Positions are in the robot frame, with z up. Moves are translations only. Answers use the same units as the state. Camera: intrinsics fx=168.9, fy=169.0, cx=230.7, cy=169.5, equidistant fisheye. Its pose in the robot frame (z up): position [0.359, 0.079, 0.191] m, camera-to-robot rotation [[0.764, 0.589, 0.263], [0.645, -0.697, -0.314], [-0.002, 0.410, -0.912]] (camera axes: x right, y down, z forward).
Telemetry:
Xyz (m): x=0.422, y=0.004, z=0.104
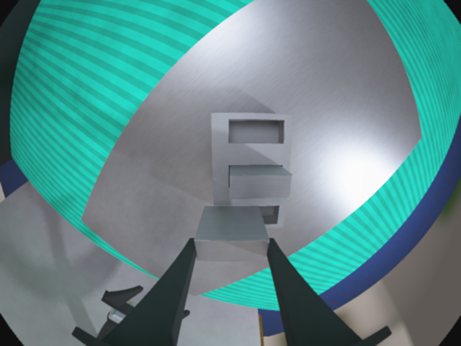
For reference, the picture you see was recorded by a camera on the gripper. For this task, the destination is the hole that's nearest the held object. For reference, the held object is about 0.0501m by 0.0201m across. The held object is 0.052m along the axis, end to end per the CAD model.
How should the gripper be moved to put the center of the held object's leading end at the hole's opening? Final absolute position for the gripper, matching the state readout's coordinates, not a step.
x=0.447, y=0.011, z=0.092
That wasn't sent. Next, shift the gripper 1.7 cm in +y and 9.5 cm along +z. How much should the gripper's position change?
x=0.000, y=0.017, z=0.095
